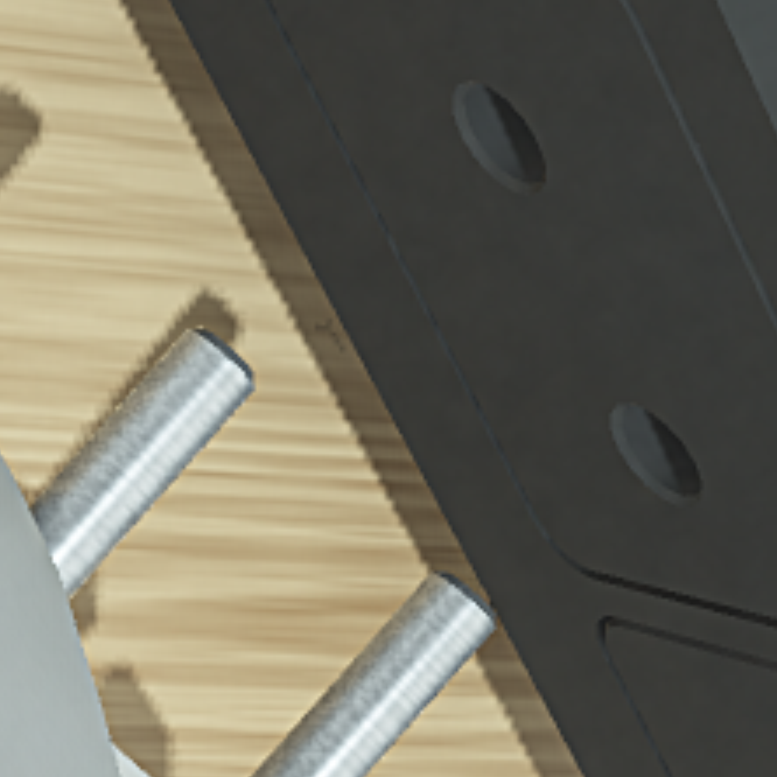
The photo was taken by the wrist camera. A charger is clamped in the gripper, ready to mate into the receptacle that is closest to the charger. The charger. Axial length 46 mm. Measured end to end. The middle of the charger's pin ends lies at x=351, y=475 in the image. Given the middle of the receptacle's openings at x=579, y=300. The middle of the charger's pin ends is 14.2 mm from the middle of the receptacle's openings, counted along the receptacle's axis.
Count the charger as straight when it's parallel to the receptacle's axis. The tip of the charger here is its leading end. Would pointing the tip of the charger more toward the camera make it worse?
Yes
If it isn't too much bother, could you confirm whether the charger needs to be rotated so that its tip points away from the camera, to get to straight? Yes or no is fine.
Yes
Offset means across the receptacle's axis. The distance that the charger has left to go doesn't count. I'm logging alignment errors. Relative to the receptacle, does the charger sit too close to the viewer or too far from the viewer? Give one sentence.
It sits too far from the viewer.
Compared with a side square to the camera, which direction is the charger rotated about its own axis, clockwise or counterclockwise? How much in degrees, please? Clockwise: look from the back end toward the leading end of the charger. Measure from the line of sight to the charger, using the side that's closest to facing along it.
27° clockwise
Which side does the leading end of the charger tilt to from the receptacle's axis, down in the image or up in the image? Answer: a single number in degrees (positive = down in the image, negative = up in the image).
-10
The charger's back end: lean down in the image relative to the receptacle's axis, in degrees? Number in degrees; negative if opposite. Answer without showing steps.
10
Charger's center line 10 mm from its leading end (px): x=218, y=627
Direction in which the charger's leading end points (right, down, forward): [0.66, -0.75, 0.01]
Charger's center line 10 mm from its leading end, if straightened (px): x=200, y=594
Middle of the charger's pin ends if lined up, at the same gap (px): x=368, y=466
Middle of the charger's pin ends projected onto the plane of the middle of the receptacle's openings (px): x=559, y=312
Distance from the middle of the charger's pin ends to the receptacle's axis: 2.5 mm
